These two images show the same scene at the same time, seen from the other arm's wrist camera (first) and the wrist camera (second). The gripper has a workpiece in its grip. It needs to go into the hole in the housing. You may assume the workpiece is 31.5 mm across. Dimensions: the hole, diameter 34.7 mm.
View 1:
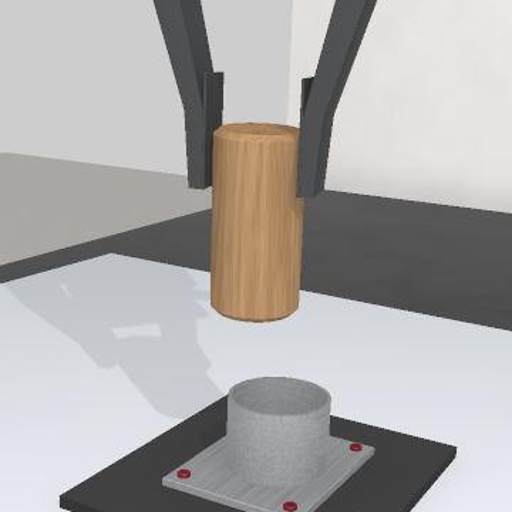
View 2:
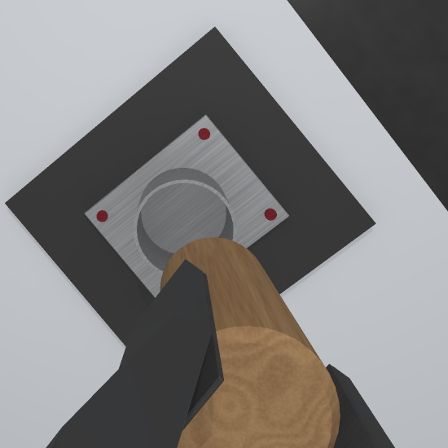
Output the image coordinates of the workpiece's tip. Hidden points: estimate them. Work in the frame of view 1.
(254,309)
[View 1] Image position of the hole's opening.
(279,395)
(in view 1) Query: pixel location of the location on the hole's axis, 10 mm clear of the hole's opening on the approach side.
(280,369)
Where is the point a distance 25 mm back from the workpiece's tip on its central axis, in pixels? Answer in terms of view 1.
(256,241)
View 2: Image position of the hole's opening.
(184,230)
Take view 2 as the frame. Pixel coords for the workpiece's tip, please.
(212,287)
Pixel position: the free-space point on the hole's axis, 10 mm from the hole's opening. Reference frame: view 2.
(185,238)
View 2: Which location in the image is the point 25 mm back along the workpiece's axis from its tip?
(222,323)
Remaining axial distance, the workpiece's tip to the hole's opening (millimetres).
30.6 mm
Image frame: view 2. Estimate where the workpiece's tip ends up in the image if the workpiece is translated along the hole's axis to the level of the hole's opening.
(206,253)
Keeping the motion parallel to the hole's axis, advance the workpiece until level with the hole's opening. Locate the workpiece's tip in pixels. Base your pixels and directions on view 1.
(251,389)
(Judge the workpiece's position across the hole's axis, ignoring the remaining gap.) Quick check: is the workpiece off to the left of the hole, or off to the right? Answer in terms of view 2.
It's off to the right.
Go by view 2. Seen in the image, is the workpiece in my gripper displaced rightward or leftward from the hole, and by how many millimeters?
Rightward, 6.4 mm
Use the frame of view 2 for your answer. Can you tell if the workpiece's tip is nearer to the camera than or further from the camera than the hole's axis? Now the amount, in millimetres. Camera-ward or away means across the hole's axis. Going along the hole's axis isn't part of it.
9.4 mm further
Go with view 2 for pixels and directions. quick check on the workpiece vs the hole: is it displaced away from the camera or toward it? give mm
away from the camera, 9.4 mm
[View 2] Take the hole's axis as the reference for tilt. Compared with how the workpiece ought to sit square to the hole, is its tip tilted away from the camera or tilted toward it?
Away from the camera
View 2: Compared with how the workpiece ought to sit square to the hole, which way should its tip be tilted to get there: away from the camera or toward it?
Toward it
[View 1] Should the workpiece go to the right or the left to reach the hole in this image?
The right
